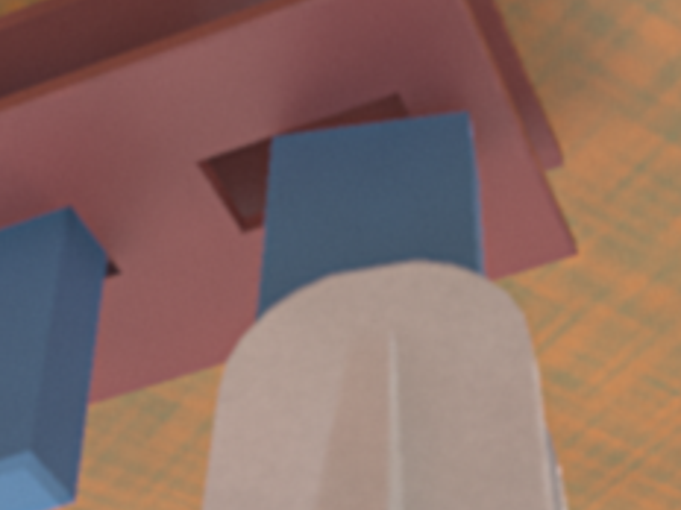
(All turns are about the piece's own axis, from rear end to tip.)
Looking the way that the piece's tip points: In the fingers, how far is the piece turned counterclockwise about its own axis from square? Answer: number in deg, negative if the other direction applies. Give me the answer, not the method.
-3
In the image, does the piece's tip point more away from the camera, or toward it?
away
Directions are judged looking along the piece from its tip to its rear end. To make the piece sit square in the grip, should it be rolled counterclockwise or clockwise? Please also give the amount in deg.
3 degrees clockwise
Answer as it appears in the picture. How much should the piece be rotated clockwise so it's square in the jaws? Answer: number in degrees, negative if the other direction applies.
-3
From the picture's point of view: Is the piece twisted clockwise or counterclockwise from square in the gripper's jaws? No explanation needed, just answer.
clockwise
